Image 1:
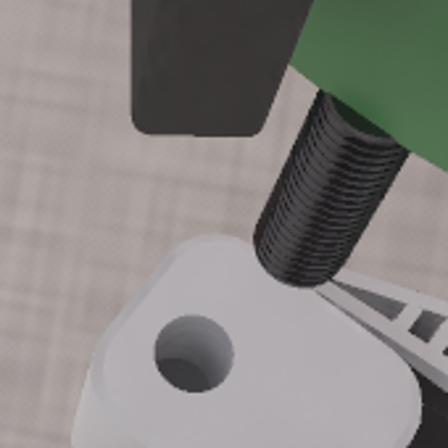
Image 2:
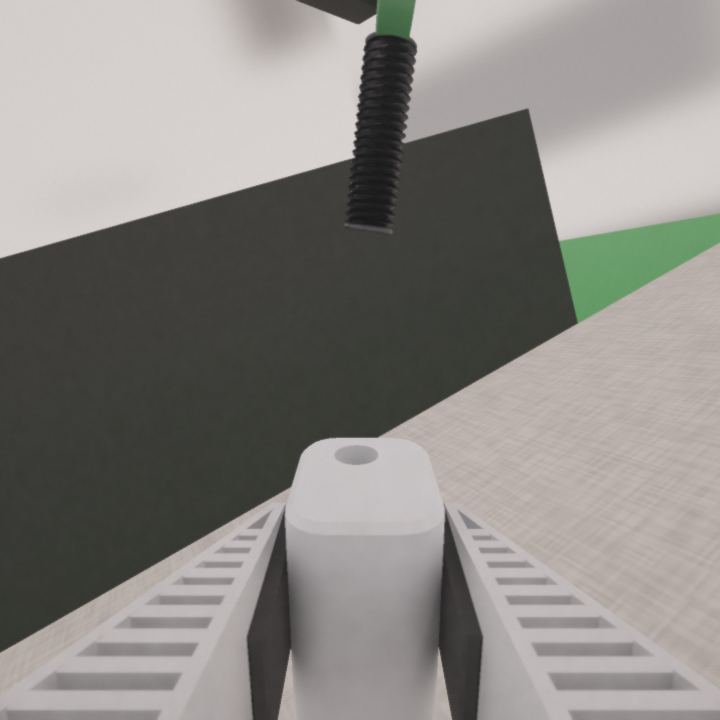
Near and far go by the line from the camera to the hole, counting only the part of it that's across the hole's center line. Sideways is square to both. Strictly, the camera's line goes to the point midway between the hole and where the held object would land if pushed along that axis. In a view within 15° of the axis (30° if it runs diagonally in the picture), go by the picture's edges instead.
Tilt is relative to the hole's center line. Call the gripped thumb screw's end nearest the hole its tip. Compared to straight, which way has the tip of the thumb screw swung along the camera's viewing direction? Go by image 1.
Toward the camera
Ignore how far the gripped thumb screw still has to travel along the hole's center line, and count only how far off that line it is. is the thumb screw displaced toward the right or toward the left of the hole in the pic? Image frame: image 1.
toward the right
